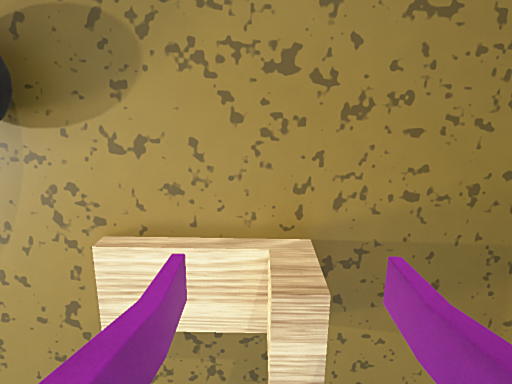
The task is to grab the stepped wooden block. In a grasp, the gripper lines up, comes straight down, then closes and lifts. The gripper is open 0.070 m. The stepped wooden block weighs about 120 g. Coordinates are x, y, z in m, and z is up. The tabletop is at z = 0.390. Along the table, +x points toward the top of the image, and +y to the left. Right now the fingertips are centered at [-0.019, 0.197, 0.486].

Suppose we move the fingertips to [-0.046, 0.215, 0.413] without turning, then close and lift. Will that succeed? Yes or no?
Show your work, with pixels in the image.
Open fingertips: [182, 258] and [305, 260]
Their height above the table: 0.023 m
Way in: a finger hits the stepped wooden block at [317, 294].
Answer: No

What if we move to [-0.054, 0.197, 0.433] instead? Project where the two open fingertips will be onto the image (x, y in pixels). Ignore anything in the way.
[210, 289] and [343, 291]

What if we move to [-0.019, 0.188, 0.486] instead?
[213, 277] and [413, 281]

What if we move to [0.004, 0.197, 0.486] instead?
[182, 216] and [391, 219]

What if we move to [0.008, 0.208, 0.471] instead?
[160, 192] and [348, 195]

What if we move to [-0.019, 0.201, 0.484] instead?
[177, 275] and [373, 278]

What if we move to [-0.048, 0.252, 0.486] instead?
[45, 347] and [231, 350]
